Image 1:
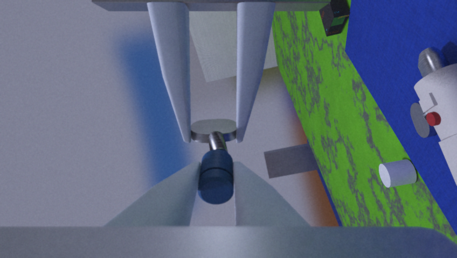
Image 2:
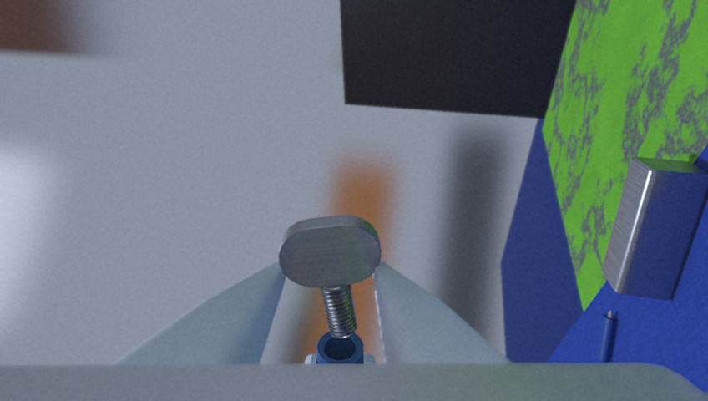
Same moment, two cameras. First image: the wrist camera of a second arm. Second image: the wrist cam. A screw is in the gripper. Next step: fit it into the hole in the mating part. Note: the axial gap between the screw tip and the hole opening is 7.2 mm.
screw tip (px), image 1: (219, 155)
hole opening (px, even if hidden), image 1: (217, 162)
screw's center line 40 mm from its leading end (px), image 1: (213, 124)
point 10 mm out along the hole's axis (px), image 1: (217, 151)
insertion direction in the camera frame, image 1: [0.00, 0.47, -0.88]
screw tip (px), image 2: (343, 328)
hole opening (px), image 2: (340, 345)
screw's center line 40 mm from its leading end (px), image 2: (325, 228)
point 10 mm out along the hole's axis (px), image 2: (339, 324)
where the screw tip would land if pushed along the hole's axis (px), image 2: (343, 343)
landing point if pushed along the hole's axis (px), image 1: (219, 163)
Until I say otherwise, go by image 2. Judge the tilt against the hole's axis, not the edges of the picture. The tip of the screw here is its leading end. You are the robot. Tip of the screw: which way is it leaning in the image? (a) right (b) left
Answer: a
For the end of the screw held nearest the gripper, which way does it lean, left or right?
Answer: left
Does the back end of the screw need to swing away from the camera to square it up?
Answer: No
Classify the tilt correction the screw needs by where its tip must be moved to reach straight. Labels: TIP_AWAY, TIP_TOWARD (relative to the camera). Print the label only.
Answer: TIP_AWAY
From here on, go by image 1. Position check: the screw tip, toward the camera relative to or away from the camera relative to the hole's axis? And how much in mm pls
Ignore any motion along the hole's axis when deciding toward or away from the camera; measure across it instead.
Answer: away, 0.8 mm
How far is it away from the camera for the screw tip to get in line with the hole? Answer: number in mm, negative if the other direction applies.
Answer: -0.8
